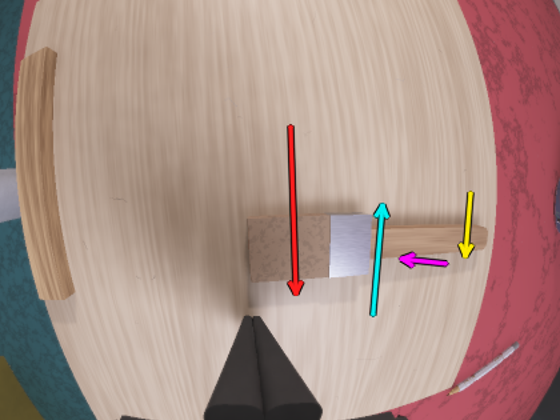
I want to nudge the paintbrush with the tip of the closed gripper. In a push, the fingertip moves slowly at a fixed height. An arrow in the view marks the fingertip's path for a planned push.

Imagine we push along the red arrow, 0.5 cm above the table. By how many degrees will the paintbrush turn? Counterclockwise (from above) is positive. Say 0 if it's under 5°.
28
